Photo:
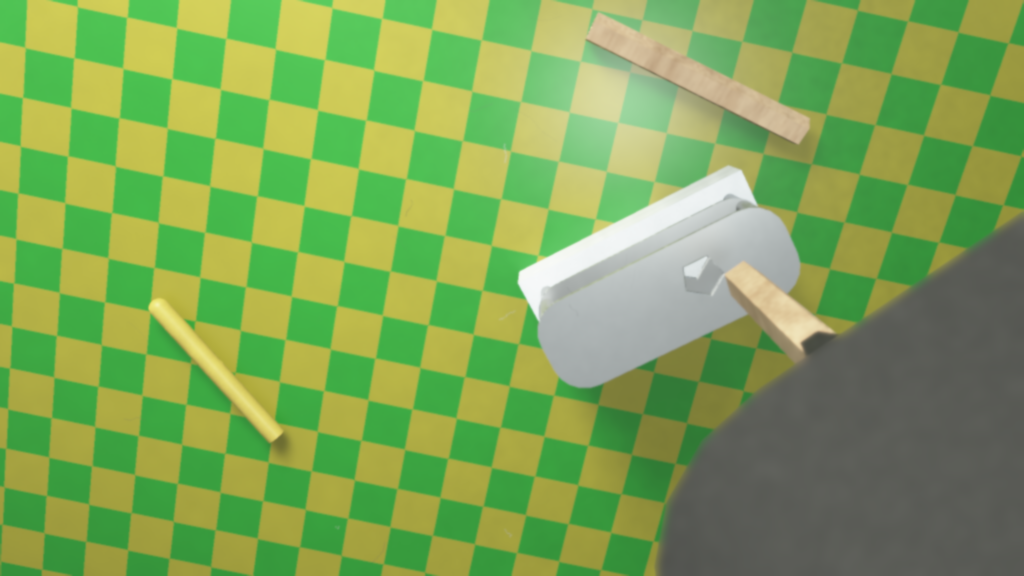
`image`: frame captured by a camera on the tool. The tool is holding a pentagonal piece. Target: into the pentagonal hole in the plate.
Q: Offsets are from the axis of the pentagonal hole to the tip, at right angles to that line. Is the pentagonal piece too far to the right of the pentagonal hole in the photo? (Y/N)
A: Y

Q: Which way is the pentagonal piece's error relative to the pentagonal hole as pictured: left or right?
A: Right

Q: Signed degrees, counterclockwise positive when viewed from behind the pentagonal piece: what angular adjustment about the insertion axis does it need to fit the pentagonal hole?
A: -10

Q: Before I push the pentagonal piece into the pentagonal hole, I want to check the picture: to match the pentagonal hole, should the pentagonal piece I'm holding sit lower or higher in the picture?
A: lower

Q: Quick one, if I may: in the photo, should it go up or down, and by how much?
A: Down, 3 mm
